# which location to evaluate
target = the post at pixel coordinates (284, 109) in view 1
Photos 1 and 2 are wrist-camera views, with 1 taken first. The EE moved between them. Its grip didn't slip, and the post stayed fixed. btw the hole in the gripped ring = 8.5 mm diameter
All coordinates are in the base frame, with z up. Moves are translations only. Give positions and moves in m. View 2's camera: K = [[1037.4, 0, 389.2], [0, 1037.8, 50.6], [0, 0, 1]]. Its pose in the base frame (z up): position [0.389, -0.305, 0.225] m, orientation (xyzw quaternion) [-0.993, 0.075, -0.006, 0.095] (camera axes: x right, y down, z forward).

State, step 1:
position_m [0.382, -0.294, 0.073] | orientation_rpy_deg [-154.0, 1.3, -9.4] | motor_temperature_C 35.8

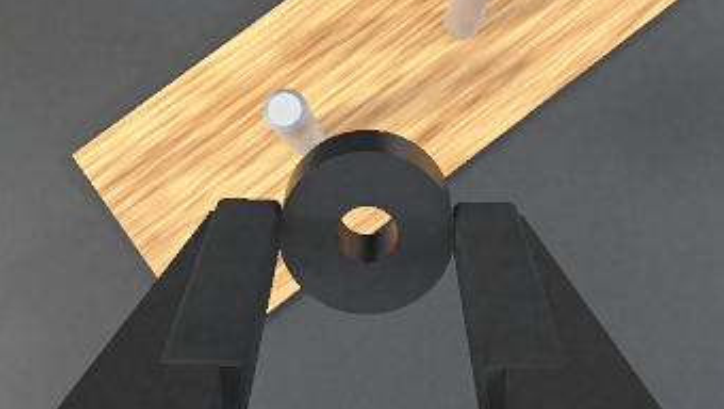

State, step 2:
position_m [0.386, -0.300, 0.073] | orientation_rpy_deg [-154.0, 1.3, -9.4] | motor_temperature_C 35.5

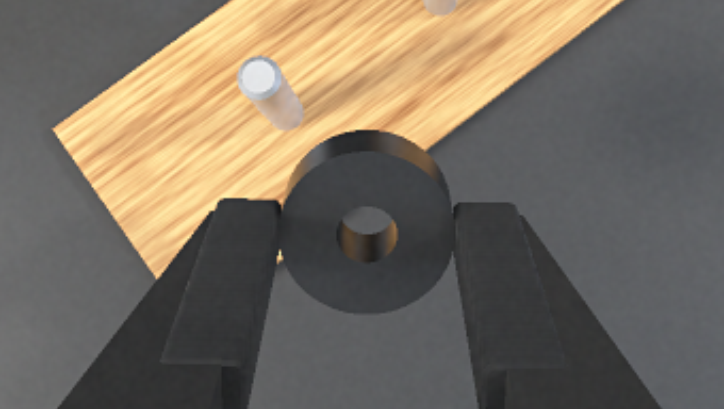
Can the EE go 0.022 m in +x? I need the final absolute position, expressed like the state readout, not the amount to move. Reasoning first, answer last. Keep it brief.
Now at [0.386, -0.300, 0.073]
Move by [0.022, 0.000, 0.000]
x: 0.386 + 0.022 = 0.408
y: -0.300 + 0.000 = -0.300
z: 0.073 + 0.000 = 0.073
Final answer: [0.408, -0.300, 0.073]

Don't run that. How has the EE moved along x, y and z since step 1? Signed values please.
[0.004, -0.006, 0.000]

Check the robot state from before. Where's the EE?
[0.386, -0.300, 0.073]
